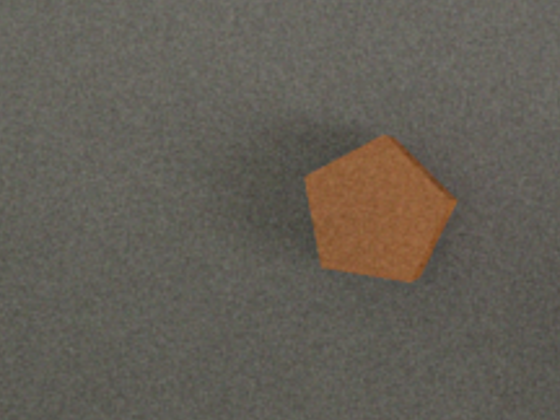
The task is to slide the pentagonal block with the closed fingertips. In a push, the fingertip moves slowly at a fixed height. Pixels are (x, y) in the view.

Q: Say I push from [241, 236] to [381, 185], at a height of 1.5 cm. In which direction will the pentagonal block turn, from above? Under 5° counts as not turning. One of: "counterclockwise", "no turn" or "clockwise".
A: clockwise
